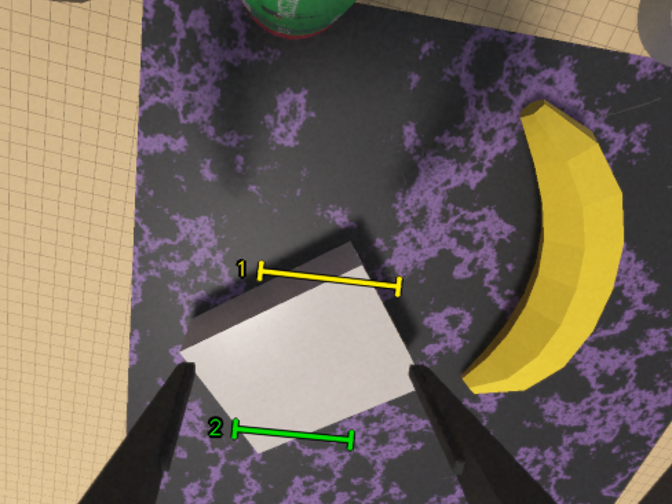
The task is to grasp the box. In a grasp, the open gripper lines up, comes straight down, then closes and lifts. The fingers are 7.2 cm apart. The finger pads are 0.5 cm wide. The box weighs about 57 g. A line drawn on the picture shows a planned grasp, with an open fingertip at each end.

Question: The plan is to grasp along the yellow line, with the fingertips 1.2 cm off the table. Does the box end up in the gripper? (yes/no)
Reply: no
